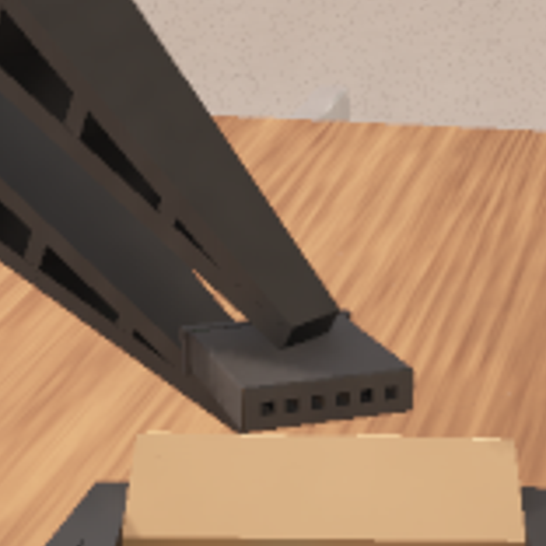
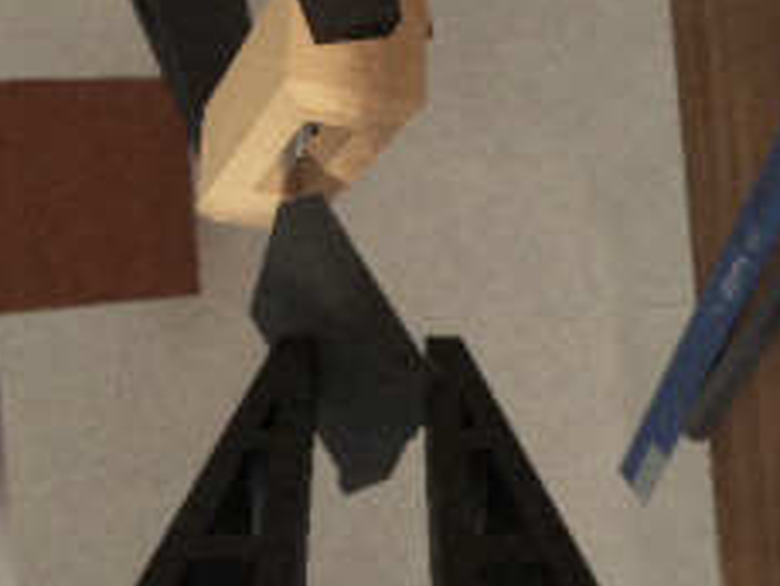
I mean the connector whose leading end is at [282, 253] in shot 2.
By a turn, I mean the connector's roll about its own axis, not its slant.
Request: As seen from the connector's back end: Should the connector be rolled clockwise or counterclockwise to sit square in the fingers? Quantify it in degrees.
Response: counterclockwise, 14.4 degrees
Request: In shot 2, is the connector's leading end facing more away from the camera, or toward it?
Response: away
